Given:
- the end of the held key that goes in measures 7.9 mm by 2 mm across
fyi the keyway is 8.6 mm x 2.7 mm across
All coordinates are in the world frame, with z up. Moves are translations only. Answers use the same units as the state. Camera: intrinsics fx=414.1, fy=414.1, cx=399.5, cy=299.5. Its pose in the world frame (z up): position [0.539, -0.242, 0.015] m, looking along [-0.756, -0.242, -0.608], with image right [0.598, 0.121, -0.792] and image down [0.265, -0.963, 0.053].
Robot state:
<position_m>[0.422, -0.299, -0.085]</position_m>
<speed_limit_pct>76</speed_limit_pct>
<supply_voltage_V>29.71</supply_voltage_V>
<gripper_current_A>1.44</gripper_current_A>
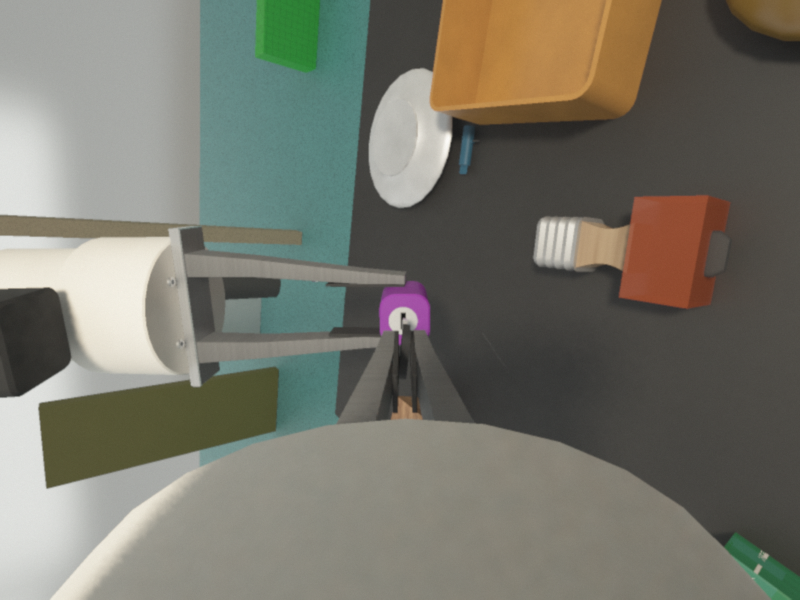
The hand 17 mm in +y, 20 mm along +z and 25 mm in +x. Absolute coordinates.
[0.447, -0.282, -0.065]

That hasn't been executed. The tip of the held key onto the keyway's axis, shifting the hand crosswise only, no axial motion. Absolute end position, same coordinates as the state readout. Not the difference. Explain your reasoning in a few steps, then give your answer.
Now at [0.422, -0.299, -0.085]
Move by [0.000, -0.002, 0.000]
x: 0.422 + 0.000 = 0.422
y: -0.299 - 0.002 = -0.301
z: -0.085 + 0.000 = -0.085
Final answer: [0.422, -0.301, -0.085]
